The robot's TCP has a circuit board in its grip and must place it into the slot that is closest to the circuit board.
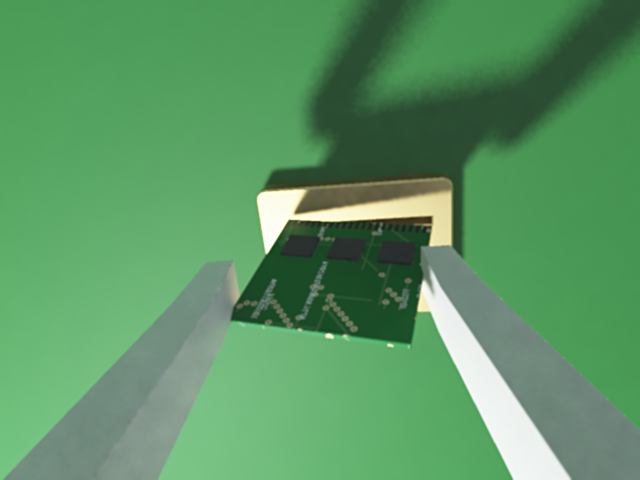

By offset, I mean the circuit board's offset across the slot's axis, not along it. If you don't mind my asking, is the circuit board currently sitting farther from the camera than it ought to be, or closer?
closer

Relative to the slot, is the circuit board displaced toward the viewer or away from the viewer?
Toward the viewer

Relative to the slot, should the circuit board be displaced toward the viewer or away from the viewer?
Away from the viewer

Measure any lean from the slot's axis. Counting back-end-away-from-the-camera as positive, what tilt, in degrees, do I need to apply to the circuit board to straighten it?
-16.3 degrees

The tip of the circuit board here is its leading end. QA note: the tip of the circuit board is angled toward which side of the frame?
Right
